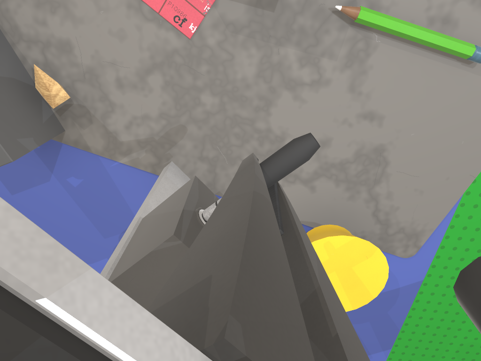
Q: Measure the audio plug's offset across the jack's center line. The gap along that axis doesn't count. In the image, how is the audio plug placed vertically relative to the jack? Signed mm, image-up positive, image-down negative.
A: +0.8 mm
